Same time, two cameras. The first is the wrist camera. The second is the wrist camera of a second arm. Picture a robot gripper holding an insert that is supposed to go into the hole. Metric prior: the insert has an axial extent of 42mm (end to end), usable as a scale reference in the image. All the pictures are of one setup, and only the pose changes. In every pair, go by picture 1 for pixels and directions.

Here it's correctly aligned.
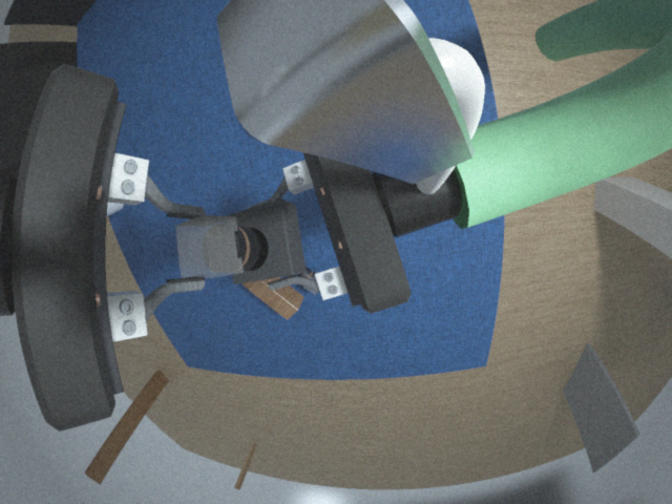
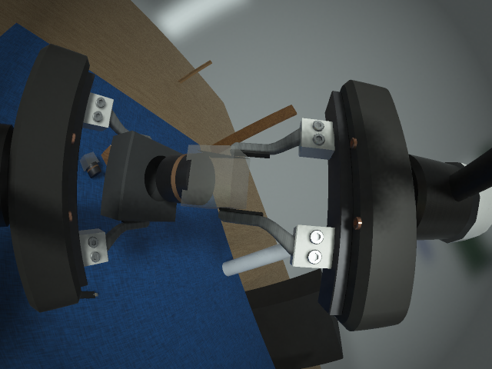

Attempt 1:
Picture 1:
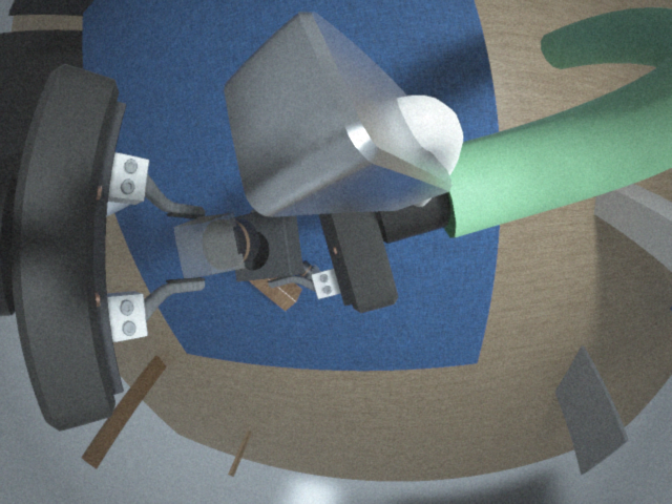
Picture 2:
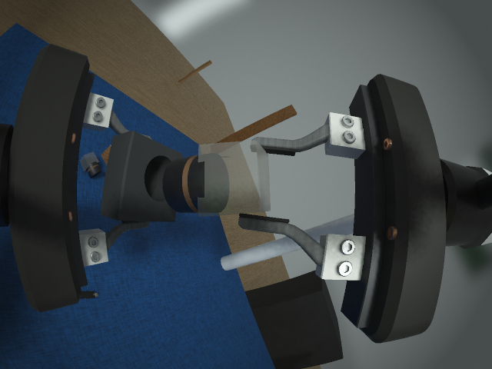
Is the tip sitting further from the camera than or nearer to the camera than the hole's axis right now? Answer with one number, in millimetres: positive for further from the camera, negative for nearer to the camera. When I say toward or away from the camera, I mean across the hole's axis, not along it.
-6.7
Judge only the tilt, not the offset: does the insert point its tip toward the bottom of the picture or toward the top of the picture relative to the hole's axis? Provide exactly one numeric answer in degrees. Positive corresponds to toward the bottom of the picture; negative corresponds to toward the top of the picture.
-6
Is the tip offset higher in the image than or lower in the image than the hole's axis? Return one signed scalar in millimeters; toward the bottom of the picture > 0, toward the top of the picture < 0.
-5.7
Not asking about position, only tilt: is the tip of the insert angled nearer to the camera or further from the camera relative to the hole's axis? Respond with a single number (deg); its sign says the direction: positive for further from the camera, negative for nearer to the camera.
0
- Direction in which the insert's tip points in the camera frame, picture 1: [0.26, -0.12, 0.96]

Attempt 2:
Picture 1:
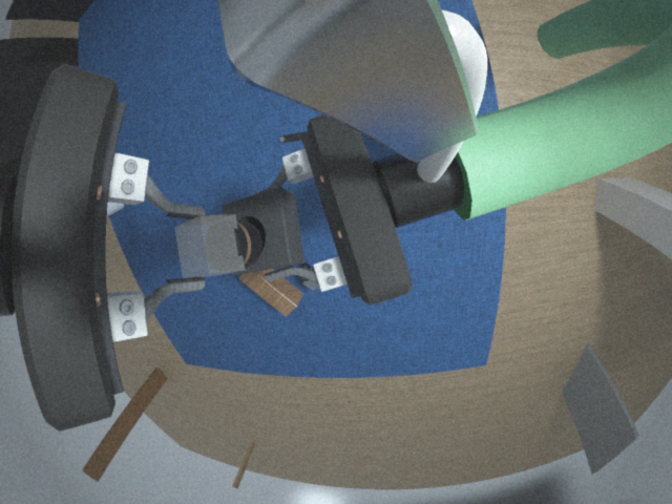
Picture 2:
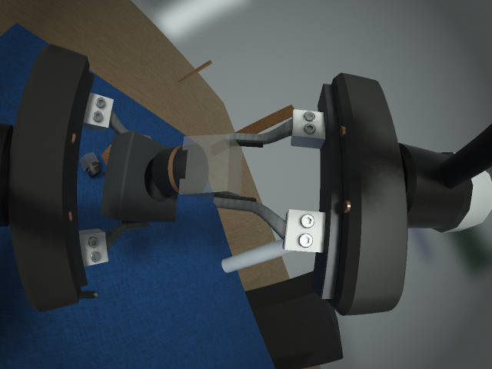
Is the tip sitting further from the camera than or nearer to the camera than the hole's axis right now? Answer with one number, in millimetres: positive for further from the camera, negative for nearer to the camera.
-2.0
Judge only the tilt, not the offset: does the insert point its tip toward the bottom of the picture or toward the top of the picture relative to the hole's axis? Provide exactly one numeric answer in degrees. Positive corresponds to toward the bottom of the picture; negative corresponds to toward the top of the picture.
-5
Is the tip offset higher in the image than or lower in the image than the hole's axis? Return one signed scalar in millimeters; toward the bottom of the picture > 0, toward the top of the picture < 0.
3.7
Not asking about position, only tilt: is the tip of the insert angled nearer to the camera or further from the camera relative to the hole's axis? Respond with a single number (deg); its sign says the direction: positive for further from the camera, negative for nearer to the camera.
-4
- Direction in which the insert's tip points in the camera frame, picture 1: [0.32, -0.07, 0.94]

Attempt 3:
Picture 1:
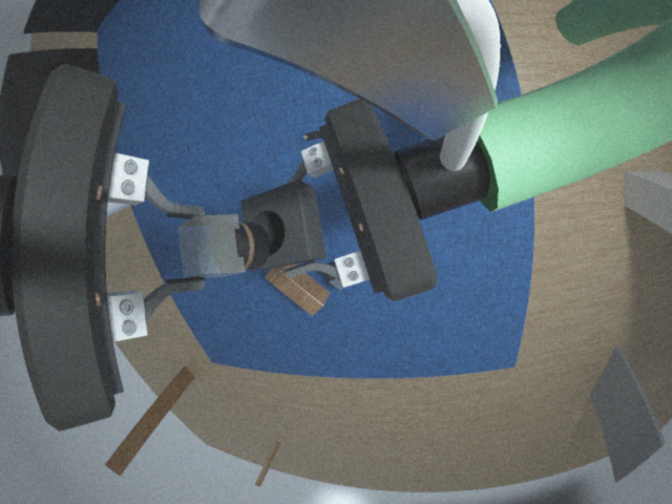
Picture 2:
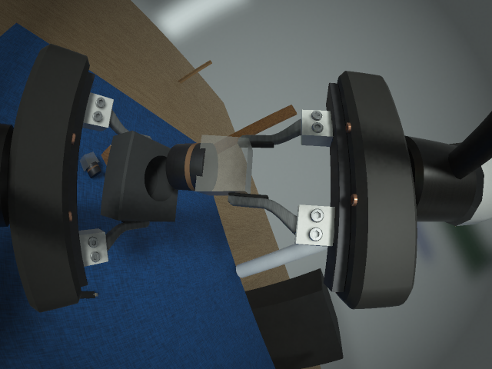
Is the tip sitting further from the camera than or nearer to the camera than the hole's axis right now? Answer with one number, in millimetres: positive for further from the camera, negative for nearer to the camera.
0.6
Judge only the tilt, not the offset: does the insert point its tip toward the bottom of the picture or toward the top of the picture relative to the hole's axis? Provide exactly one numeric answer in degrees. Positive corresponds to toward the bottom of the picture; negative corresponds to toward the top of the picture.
-4
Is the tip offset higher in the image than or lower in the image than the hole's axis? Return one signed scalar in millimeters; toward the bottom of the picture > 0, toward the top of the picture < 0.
7.9
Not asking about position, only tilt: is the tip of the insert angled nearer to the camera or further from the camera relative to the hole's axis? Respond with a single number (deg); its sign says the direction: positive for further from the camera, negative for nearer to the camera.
-11
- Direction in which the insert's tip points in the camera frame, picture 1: [0.54, -0.05, 0.84]

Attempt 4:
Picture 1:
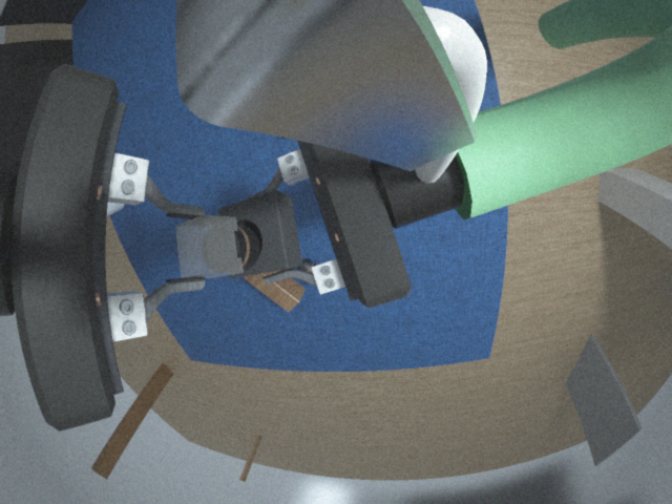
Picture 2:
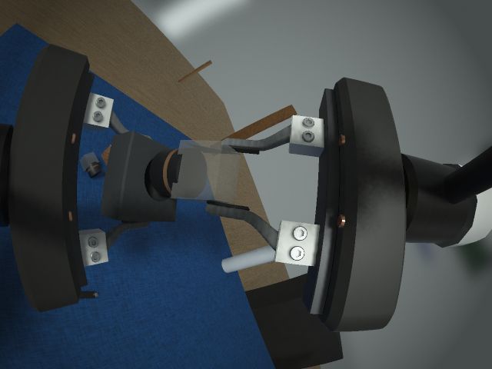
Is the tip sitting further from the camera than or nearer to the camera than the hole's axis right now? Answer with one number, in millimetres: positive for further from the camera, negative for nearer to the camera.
-0.4
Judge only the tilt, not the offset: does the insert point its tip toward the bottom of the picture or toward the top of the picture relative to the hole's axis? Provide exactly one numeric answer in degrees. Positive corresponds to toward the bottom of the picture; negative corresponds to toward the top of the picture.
2
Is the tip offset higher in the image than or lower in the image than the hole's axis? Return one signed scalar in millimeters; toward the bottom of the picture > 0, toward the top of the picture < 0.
3.8
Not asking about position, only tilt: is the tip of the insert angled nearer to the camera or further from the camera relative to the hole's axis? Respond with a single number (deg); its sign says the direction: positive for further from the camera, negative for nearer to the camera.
1
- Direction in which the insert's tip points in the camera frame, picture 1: [0.26, 0.00, 0.97]
